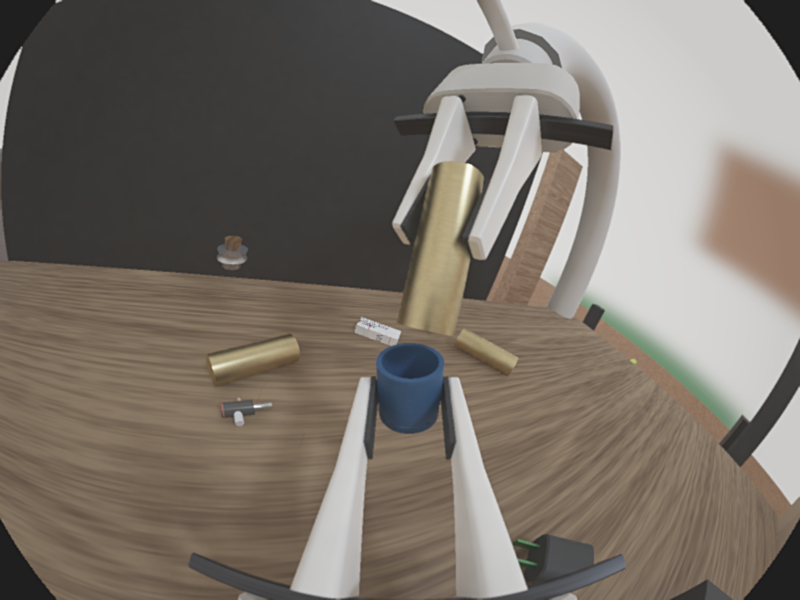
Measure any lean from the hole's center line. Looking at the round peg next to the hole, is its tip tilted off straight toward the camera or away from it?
Its tip is tilted off toward the camera.
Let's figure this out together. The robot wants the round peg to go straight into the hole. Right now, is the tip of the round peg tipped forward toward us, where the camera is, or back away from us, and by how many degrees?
Forward toward us, 26.5 degrees.
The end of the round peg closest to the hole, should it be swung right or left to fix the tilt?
It should be swung right.
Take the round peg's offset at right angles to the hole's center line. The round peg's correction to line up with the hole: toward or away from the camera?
Toward
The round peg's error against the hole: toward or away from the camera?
Away
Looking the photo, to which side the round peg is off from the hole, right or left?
Right
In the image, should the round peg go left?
Yes
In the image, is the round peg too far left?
No
